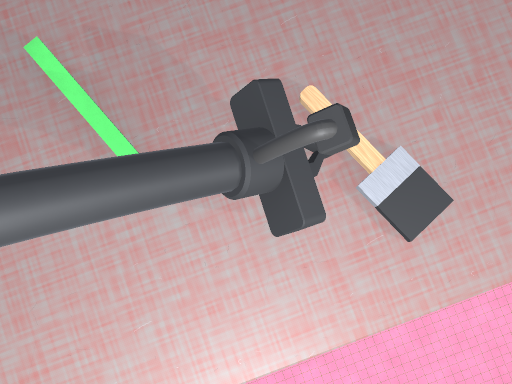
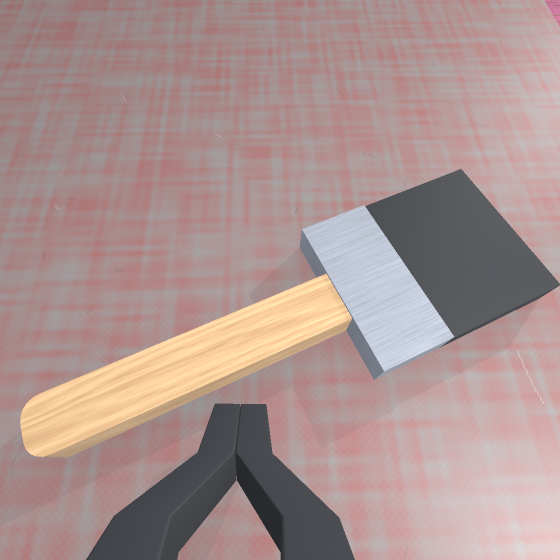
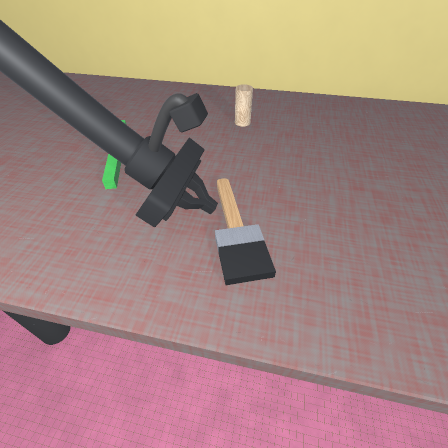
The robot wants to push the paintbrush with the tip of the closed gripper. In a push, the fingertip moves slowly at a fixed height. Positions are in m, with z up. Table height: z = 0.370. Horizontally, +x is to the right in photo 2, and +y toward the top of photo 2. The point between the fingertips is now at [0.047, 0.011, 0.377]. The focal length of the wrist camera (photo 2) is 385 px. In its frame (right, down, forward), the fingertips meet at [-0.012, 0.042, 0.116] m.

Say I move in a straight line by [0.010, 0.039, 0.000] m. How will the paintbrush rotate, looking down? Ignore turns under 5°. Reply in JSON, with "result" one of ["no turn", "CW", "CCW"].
{"result": "CW"}

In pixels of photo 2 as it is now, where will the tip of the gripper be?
[276, 298]

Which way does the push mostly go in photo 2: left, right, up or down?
up

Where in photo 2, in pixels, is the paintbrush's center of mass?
[348, 296]
